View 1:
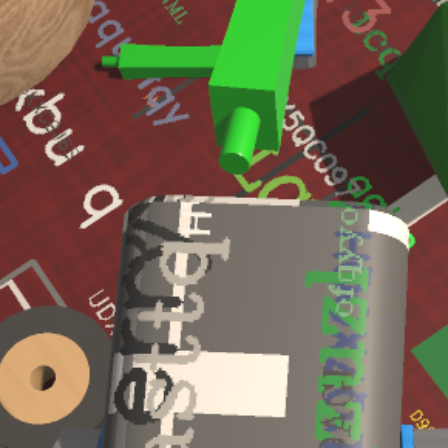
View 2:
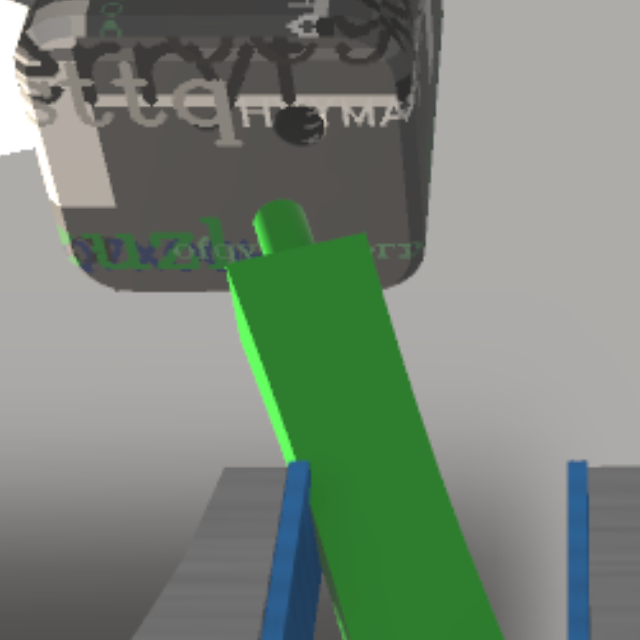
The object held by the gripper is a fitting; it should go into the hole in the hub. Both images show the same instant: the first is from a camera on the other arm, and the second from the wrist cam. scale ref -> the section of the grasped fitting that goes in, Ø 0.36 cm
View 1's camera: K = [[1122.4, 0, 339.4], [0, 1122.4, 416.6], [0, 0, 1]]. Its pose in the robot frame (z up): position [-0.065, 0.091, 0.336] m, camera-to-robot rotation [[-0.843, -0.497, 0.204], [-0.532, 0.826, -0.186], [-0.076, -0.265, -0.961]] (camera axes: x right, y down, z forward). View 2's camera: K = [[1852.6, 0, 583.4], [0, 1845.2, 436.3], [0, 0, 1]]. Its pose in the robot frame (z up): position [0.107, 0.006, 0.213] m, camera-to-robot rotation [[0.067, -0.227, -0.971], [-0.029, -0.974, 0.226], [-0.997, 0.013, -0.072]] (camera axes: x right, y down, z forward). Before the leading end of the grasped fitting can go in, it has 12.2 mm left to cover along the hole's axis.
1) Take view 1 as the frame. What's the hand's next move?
Swing the fitting's rear end 7 deg left and 18 deg to the near side, pivoting on its tip. Shift the fitting 1.6 mm right. Then guide it straight in.
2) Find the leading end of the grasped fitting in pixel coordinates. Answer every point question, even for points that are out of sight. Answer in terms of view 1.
(234, 163)
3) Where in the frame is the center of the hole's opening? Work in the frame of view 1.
(240, 268)
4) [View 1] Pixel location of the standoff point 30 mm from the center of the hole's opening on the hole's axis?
(260, 19)
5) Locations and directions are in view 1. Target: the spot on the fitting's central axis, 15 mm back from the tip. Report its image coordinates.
(256, 69)
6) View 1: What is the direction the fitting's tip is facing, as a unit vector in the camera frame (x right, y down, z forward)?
[-0.13, 0.85, -0.50]
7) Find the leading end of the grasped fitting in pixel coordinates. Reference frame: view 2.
(278, 217)
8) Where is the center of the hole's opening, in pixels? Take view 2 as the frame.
(299, 126)
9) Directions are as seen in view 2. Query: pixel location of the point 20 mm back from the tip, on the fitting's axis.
(350, 432)
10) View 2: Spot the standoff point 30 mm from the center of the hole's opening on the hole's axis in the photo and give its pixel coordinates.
(253, 423)
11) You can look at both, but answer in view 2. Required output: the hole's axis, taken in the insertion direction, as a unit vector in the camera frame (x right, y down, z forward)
[-0.01, -0.74, 0.67]
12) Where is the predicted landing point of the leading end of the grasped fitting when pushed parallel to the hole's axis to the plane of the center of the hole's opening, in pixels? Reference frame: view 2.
(296, 108)
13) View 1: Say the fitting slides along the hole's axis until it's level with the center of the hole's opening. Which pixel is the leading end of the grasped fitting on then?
(225, 267)
